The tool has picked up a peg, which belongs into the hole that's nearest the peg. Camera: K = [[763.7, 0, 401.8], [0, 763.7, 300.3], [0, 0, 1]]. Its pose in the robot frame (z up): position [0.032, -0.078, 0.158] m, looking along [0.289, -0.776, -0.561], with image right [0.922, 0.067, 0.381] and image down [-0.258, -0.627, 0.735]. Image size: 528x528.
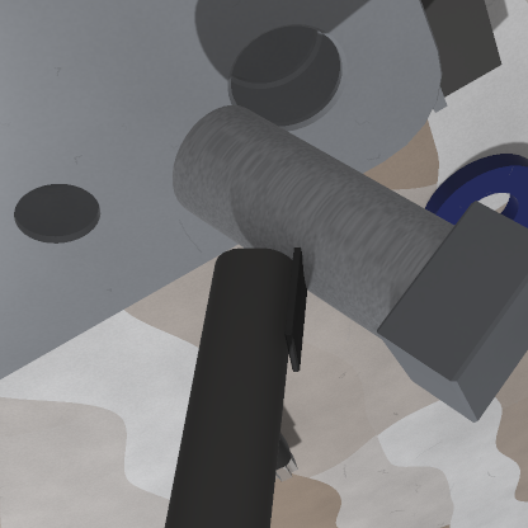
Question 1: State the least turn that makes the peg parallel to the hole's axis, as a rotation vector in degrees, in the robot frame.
[3, -29, 0]

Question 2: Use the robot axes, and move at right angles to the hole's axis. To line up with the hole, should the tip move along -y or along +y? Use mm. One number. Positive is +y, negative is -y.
1.0

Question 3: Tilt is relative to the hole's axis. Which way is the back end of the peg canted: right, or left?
It's canted right.

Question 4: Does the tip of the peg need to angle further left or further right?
Further right

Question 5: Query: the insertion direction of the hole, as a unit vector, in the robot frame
[0.00, 0.00, -1.00]

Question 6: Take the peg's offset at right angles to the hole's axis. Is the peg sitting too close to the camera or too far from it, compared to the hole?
Too close

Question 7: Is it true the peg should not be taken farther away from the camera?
No

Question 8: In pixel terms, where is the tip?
(219, 161)

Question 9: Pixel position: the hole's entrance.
(289, 81)

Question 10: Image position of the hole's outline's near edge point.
(270, 33)

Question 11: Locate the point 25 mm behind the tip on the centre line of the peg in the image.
(330, 228)

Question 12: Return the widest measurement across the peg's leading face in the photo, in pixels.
117 px

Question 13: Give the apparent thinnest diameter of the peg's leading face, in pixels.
77 px

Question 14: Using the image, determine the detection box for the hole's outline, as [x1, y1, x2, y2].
[232, 28, 343, 128]

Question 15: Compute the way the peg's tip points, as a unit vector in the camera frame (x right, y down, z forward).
[-0.78, -0.49, 0.39]

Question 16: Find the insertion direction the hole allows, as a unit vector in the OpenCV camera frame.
[-0.38, -0.73, 0.56]

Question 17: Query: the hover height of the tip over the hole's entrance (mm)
16.7 mm

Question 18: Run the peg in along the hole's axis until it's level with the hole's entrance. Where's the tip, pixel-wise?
(196, 102)

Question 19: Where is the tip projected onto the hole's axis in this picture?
(317, 136)

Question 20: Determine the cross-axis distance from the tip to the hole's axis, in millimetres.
17.4 mm
